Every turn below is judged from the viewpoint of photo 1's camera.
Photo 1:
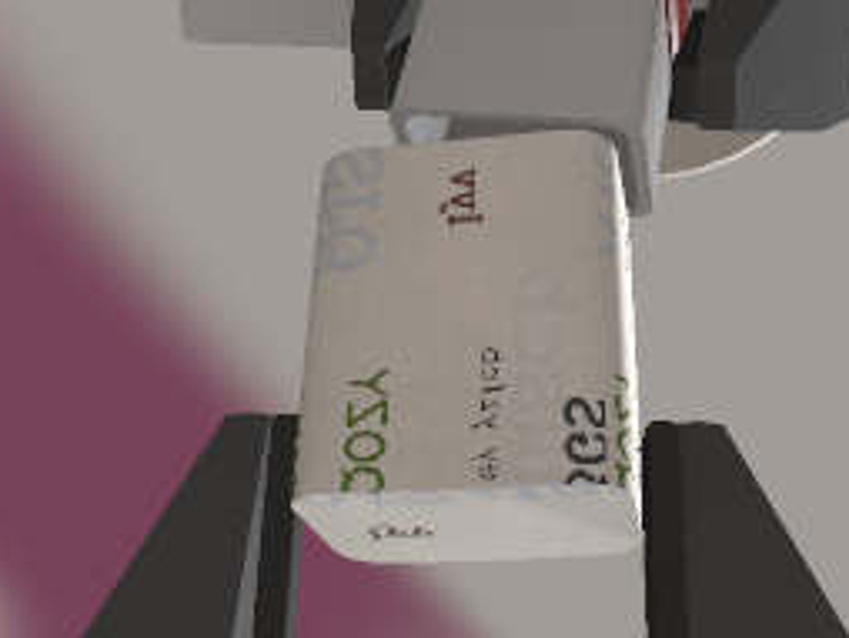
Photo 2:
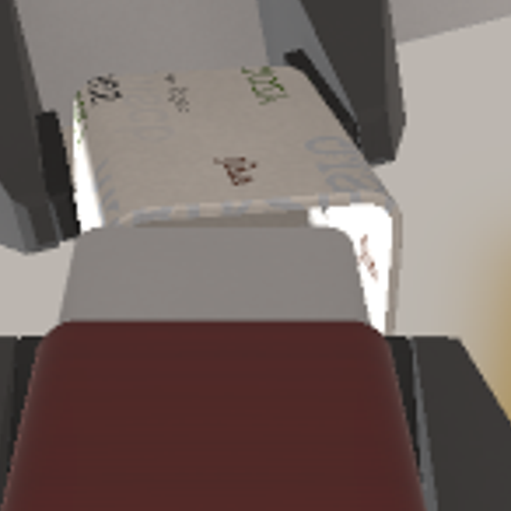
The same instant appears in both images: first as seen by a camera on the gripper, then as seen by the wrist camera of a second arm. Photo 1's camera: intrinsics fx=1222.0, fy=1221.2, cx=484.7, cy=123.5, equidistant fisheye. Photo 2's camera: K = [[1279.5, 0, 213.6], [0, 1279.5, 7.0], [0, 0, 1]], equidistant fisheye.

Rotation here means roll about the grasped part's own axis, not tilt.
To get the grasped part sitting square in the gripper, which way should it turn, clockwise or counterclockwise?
clockwise
